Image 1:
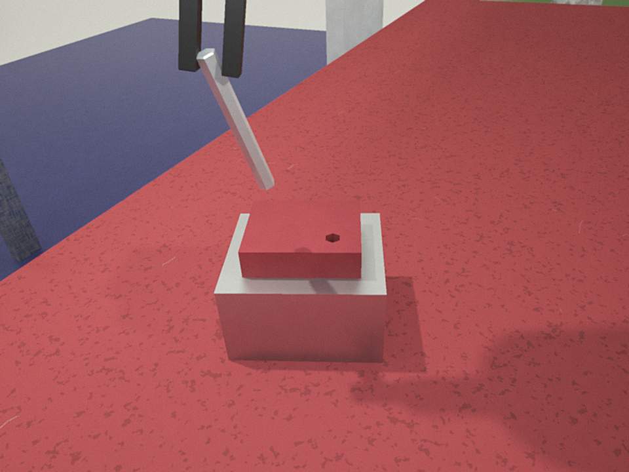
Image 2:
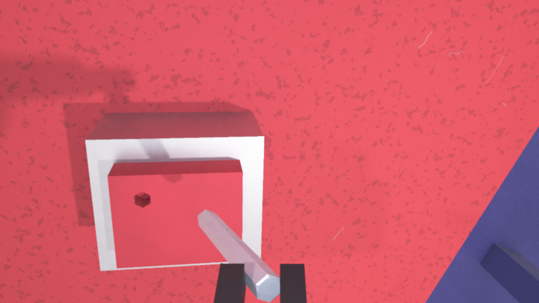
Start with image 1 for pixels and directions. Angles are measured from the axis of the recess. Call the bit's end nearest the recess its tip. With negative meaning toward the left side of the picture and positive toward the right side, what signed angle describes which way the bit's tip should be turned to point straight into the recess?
-14.5°

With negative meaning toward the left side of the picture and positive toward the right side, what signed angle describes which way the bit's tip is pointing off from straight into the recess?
+14.5°

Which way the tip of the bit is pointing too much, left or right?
It points too much to the right.

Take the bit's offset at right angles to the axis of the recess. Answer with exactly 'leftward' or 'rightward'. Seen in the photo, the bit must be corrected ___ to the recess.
rightward

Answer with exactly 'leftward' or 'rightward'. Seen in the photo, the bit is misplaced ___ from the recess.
leftward

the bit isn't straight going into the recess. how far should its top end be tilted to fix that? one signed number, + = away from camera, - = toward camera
+10.2°

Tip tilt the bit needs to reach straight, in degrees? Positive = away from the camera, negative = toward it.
-10.2°

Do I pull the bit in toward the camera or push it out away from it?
Push it out away from the camera, 5.3 mm.

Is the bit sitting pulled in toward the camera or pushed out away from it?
Pulled in toward the camera, 5.3 mm.

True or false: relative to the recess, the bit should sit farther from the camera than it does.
True
